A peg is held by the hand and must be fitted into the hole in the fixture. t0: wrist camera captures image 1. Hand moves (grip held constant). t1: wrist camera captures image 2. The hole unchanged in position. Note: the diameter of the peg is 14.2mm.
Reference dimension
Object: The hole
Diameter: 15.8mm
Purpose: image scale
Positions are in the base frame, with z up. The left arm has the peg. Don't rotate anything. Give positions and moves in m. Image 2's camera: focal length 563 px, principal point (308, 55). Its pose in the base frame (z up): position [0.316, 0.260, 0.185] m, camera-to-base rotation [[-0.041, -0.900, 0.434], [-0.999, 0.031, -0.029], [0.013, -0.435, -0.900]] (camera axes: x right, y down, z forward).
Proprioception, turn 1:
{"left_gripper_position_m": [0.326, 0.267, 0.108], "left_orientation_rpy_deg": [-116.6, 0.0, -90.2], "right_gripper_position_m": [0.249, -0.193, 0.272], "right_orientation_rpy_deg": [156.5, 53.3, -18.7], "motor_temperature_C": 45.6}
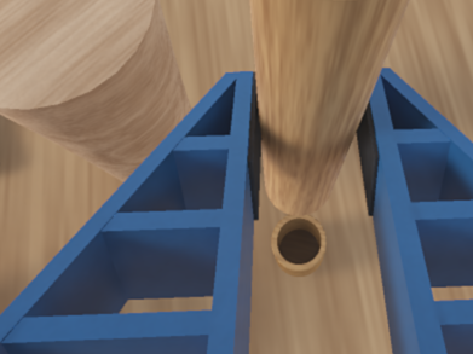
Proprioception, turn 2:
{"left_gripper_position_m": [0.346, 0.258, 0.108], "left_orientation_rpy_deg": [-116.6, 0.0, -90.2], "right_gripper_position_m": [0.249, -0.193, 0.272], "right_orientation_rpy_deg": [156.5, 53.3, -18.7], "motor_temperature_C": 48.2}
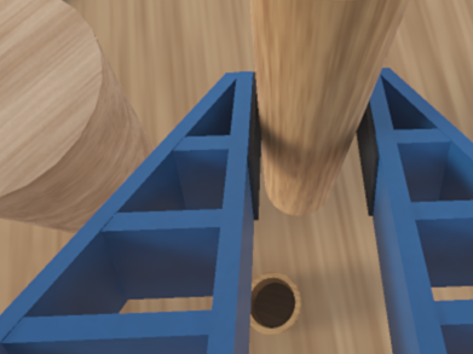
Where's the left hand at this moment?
[0.346, 0.258, 0.108]
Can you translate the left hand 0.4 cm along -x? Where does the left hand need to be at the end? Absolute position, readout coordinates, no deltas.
[0.342, 0.258, 0.108]
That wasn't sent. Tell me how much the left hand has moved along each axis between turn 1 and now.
[0.020, -0.009, 0.000]
